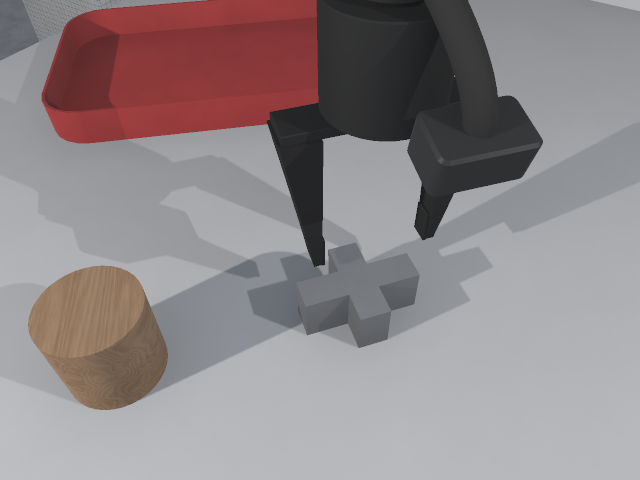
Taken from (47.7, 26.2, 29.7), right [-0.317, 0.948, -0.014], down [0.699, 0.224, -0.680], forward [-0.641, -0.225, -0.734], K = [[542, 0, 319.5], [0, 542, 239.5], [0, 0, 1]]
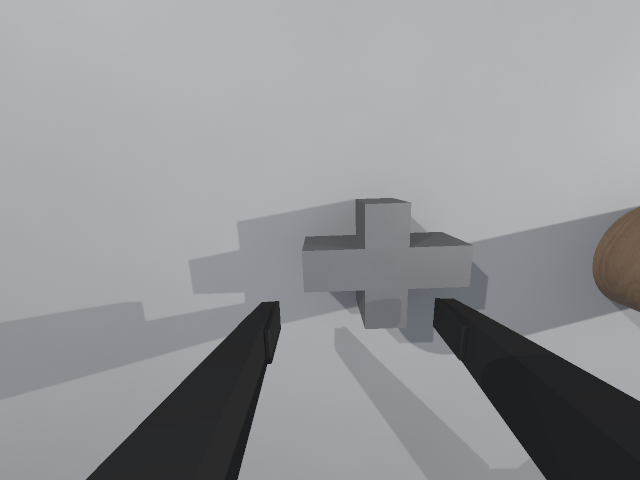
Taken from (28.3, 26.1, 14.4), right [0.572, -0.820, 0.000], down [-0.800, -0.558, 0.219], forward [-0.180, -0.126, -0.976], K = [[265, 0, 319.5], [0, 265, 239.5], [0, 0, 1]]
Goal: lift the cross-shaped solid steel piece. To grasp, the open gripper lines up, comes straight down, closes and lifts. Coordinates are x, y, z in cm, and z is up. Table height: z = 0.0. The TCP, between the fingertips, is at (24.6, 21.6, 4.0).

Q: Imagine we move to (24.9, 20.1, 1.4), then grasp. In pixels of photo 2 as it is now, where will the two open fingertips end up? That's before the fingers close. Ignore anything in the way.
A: (314, 302) and (438, 299)

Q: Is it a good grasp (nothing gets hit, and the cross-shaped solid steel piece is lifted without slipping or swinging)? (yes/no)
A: yes

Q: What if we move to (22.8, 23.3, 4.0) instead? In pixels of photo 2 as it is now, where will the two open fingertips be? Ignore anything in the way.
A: (224, 324) and (376, 322)
